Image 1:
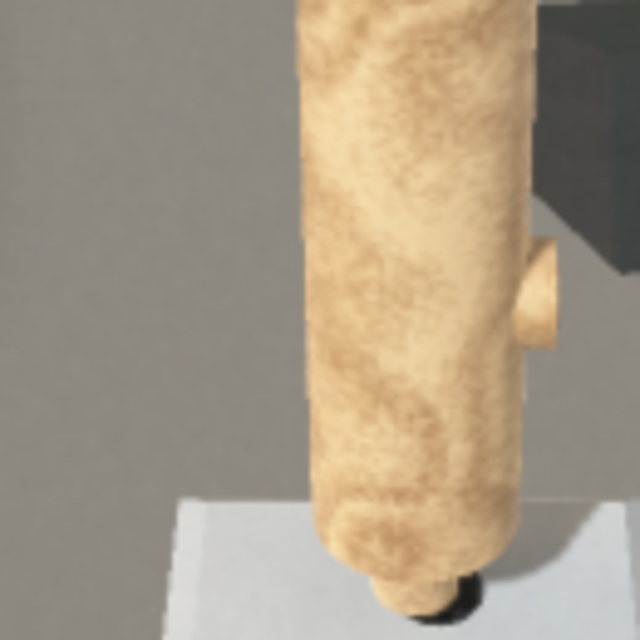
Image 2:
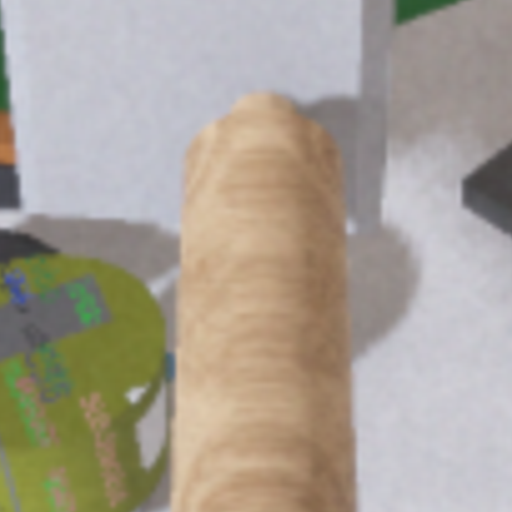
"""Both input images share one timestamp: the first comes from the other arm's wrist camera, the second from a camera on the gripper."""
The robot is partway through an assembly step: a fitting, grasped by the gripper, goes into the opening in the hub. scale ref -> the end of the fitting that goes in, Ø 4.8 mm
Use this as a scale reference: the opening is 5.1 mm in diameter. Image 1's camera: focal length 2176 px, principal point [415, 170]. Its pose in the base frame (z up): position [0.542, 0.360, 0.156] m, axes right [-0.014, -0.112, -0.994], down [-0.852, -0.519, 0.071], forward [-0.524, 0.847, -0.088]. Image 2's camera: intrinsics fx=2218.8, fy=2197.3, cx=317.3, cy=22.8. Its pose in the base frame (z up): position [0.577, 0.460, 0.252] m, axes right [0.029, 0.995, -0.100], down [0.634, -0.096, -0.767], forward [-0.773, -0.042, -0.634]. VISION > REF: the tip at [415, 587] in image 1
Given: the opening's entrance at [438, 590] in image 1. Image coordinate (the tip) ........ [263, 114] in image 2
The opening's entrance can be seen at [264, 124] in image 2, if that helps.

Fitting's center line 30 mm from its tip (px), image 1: [416, 116]
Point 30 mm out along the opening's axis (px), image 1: [442, 156]
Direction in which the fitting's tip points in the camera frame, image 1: [0.00, 0.85, 0.53]
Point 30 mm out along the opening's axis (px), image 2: [217, 453]
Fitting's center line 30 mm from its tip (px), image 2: [264, 446]
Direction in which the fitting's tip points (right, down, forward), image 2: [-0.02, -0.65, 0.76]
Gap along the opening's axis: 0 mm
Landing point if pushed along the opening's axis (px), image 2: [263, 111]
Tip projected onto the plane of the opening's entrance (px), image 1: [415, 591]
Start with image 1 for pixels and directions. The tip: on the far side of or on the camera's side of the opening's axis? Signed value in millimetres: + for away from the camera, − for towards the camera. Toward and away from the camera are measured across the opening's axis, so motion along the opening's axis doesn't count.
0
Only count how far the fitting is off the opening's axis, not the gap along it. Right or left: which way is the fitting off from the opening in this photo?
It's off to the left.
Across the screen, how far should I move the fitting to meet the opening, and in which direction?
1 mm to the right
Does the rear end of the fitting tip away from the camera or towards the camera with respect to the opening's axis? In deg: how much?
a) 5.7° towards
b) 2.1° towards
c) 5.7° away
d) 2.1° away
c
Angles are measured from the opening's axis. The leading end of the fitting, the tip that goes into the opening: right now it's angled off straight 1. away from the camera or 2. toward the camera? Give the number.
2
